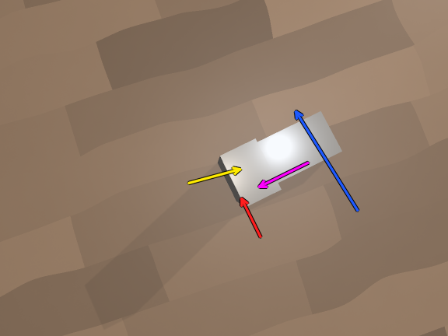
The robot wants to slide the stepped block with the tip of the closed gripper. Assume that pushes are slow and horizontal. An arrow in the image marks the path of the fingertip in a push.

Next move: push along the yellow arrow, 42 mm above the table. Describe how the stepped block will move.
It slides along with almost no turn.
